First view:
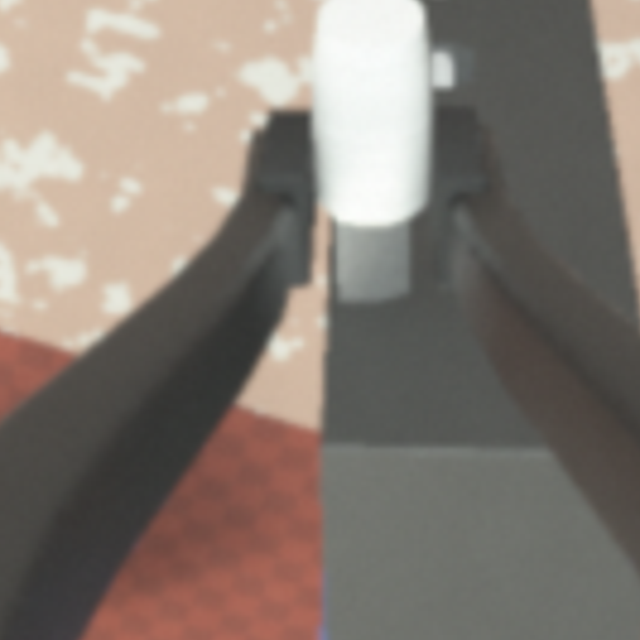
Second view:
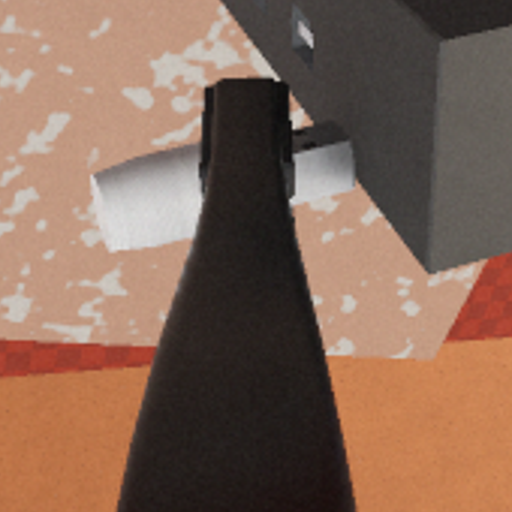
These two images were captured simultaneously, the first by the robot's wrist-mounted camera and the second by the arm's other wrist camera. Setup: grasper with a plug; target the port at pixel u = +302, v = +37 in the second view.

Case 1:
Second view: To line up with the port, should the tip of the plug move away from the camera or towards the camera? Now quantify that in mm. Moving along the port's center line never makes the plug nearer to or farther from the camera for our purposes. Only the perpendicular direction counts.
away, 10.7 mm
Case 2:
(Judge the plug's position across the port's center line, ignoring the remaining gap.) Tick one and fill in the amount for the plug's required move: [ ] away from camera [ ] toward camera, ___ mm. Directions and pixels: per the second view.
Away from camera, 10.7 mm
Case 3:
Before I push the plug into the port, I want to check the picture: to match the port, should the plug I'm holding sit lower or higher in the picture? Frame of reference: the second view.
higher
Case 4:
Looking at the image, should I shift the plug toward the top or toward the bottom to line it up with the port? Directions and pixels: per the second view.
Shift it toward the top of the image.
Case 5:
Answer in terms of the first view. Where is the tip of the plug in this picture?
(373, 274)
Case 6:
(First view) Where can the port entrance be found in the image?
(446, 170)
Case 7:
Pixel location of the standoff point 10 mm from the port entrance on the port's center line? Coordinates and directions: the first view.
(447, 102)
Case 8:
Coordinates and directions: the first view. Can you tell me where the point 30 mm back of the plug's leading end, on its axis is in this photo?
(371, 50)
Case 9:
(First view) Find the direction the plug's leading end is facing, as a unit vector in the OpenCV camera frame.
[0.04, 0.84, 0.53]
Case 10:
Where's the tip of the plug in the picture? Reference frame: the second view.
(343, 151)
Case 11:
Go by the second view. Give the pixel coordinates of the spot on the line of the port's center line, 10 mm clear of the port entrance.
(237, 50)
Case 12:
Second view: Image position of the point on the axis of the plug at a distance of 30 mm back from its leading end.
(131, 205)
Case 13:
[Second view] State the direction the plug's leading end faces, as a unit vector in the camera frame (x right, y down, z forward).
[0.94, -0.22, 0.26]
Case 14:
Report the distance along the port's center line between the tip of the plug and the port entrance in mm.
1.6 mm
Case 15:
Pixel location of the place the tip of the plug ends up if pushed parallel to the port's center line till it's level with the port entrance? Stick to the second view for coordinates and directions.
(353, 149)
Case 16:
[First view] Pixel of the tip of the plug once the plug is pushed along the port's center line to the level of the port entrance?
(373, 285)
